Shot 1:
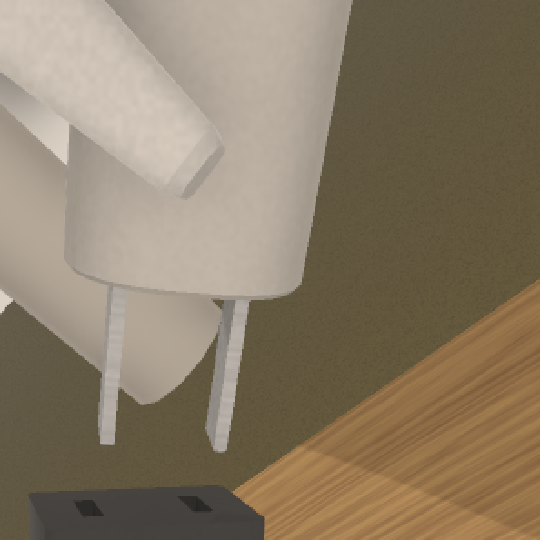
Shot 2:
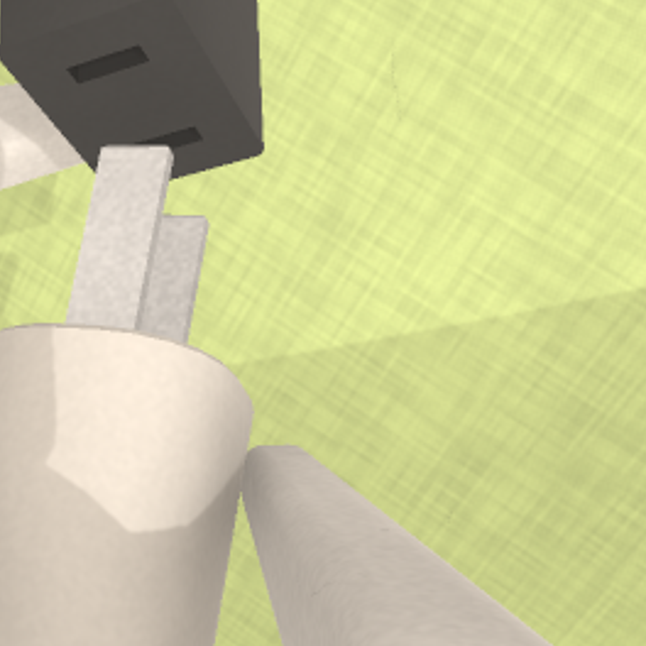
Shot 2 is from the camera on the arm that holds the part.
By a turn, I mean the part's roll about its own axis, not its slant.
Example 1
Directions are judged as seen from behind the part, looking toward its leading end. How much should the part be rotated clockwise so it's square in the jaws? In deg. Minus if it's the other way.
19
